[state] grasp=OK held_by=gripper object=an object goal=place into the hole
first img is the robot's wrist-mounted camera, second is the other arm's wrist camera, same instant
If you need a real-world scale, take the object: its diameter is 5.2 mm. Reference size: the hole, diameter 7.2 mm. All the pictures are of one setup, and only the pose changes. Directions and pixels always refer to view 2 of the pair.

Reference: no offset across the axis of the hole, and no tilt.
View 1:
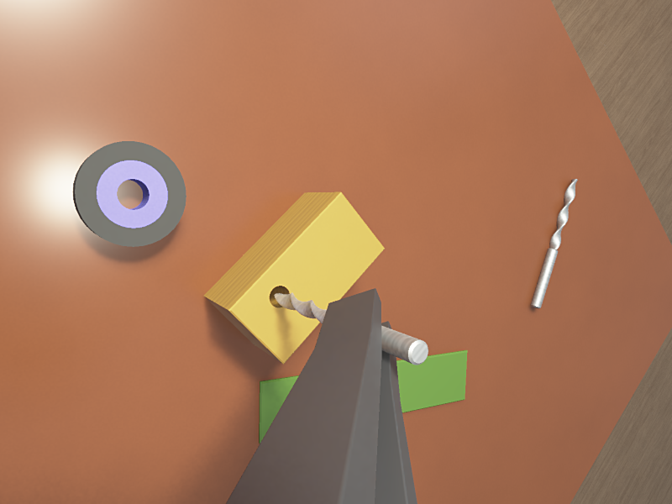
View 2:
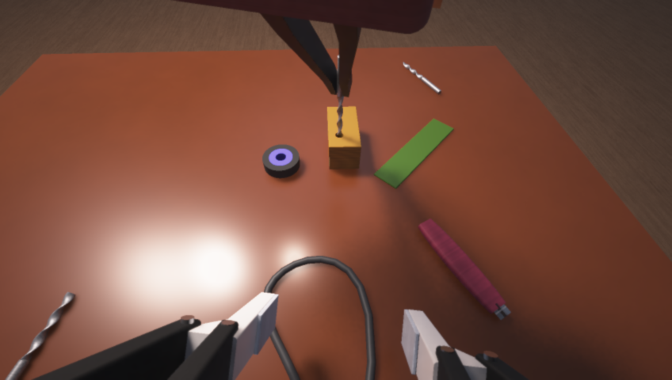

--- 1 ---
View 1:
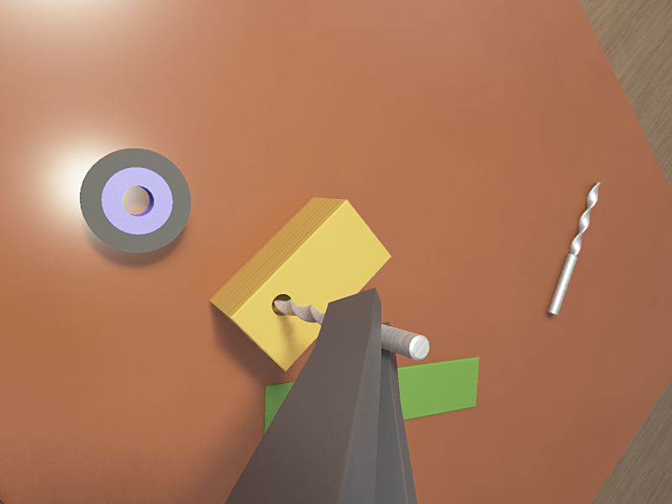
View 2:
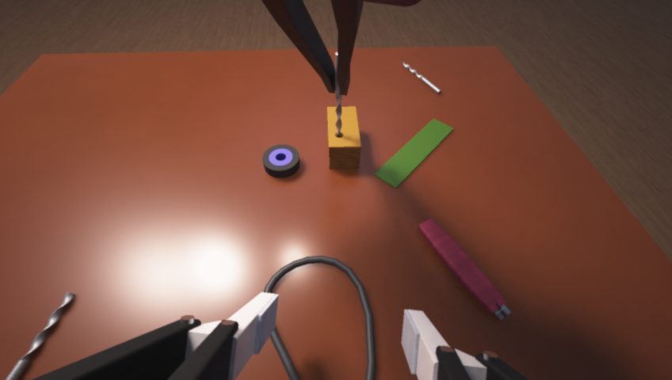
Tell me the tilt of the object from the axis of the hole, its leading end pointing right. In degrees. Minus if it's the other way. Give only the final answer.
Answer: 1.0
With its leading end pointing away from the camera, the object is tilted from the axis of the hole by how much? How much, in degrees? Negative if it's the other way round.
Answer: -5.3
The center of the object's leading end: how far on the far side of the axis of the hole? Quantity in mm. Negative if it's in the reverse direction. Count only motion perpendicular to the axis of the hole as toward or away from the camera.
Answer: -0.2
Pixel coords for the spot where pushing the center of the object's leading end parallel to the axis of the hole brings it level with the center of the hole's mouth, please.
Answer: (338, 135)

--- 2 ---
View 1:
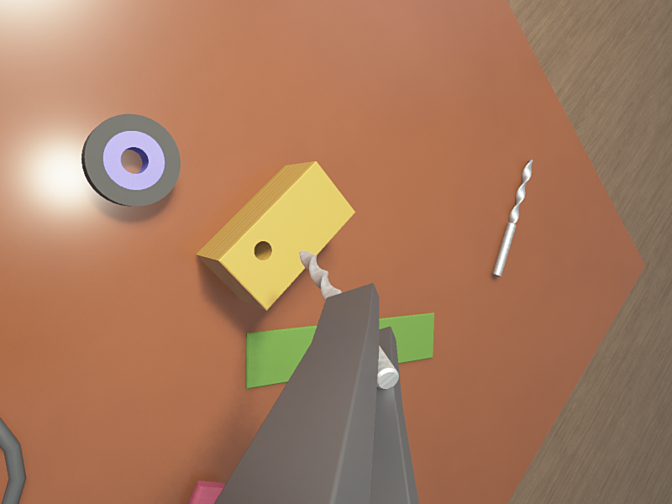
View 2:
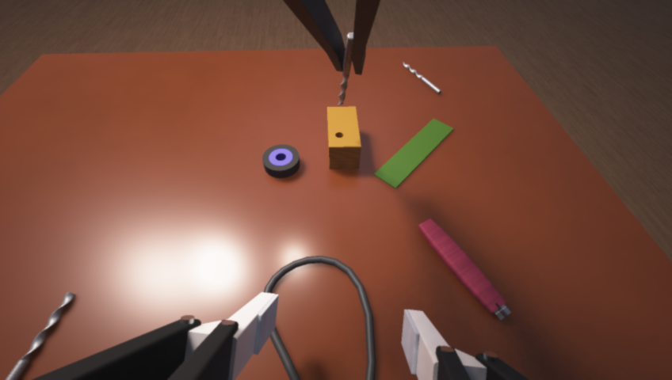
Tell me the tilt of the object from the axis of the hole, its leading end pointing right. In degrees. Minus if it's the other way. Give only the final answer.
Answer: -4.5
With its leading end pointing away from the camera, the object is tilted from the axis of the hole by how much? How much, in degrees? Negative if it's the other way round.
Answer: 20.8
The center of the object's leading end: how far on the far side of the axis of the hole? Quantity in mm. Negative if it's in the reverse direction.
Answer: 1.9
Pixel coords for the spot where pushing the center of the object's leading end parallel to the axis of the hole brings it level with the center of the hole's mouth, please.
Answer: (339, 133)

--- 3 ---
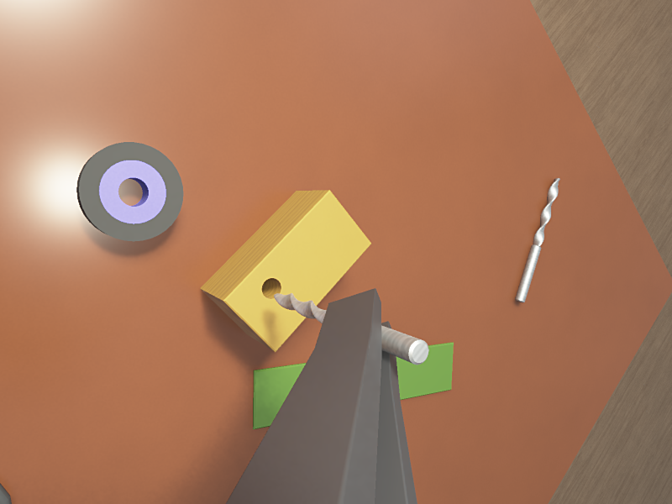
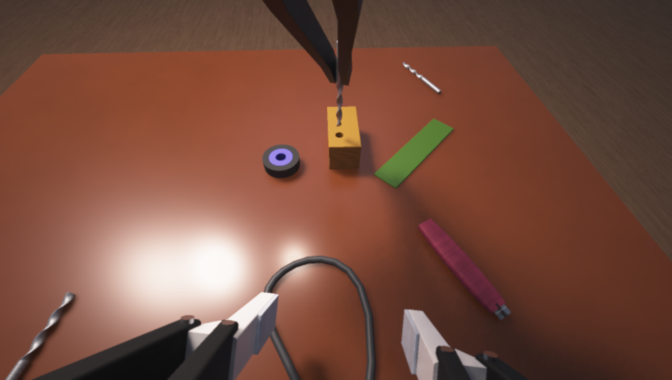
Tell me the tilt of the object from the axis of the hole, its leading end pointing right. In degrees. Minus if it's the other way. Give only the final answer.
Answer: 0.0
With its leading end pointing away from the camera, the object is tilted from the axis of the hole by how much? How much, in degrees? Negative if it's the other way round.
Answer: 0.0
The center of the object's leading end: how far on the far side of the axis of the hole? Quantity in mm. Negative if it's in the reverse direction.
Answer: -2.3
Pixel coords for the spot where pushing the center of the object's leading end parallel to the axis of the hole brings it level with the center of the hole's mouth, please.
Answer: (338, 136)

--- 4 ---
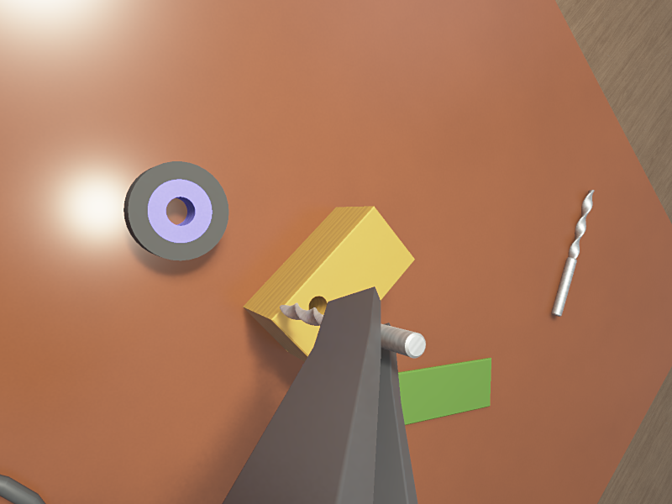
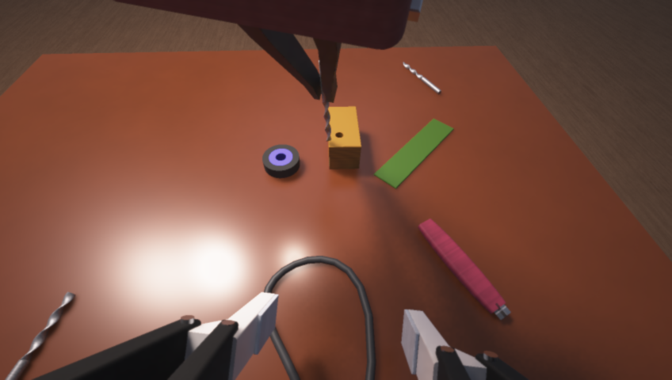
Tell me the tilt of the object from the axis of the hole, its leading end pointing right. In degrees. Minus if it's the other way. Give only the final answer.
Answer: 3.1
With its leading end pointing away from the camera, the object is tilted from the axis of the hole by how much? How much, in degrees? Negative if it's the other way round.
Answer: -0.7
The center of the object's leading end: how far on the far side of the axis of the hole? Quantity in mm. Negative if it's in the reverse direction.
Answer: -9.1
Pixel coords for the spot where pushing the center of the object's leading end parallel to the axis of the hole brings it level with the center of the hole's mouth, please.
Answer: (328, 142)
